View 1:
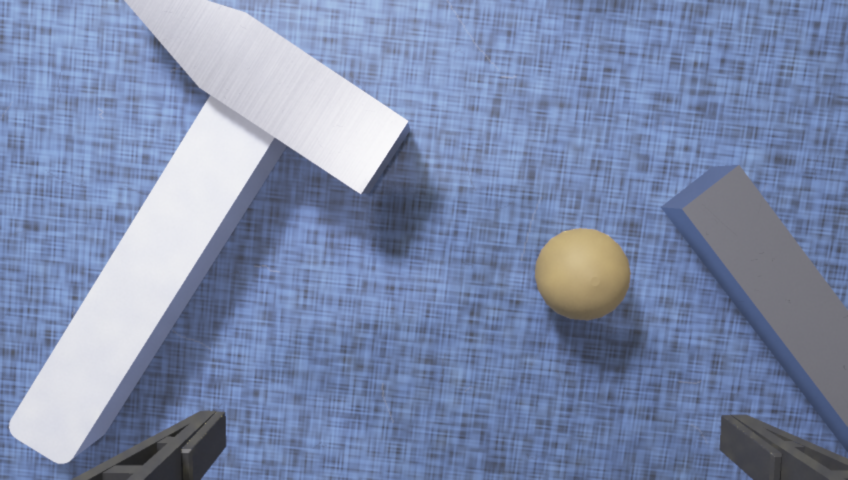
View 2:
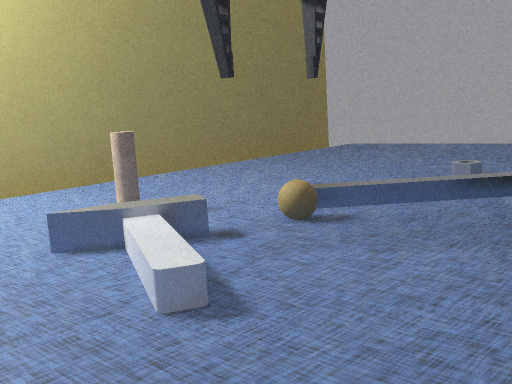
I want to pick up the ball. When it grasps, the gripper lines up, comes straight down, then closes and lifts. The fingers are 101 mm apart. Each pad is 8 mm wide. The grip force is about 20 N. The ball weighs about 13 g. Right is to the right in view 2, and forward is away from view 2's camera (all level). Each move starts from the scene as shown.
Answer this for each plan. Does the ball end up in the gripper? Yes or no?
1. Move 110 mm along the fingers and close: No
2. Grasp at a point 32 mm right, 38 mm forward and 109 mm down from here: No
